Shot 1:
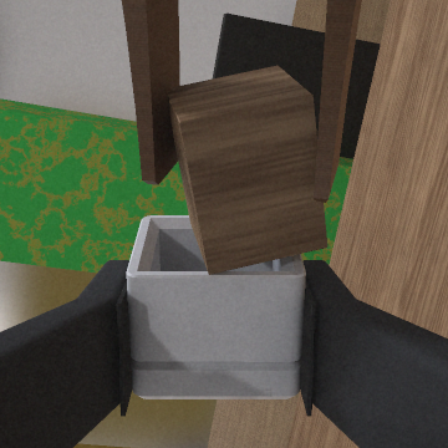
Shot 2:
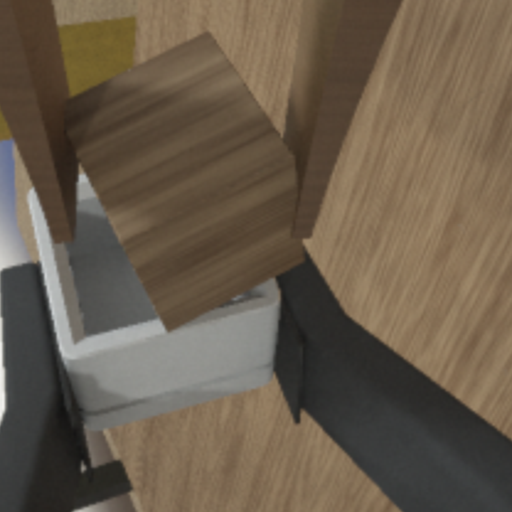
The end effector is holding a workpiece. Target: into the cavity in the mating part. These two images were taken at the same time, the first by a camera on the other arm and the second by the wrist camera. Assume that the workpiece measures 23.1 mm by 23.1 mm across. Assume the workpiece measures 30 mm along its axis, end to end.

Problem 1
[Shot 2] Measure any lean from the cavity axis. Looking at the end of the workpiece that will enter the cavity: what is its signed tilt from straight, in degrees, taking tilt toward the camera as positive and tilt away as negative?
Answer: -7°

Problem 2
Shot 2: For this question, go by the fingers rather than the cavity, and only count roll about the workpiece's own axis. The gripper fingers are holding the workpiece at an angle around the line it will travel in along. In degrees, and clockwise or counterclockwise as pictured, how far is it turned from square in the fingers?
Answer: 25 degrees, counterclockwise

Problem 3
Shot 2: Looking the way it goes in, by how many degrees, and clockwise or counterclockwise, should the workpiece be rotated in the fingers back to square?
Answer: It should be rotated 25° clockwise back to square.

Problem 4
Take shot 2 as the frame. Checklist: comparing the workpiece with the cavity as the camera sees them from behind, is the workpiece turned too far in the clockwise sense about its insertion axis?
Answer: No

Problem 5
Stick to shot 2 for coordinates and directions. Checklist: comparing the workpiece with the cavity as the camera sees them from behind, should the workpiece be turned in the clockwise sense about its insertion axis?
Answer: Yes

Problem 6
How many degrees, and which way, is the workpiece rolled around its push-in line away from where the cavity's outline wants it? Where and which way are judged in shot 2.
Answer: 10° counterclockwise.

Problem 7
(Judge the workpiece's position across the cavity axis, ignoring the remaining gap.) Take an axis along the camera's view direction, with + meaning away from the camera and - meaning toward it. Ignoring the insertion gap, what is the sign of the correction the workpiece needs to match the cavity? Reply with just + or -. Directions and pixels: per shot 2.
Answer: +

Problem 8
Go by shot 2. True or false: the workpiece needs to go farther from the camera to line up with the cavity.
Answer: True

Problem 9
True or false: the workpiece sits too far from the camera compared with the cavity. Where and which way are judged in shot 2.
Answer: False

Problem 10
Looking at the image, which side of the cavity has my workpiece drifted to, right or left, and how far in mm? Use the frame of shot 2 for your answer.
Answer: Right, 8.4 mm

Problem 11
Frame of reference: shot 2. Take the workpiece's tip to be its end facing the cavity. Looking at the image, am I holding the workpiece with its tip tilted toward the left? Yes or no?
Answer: No

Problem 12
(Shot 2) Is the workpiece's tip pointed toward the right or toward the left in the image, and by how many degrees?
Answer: Toward the right, 8°

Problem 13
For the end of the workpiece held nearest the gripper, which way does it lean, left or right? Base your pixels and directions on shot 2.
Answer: left
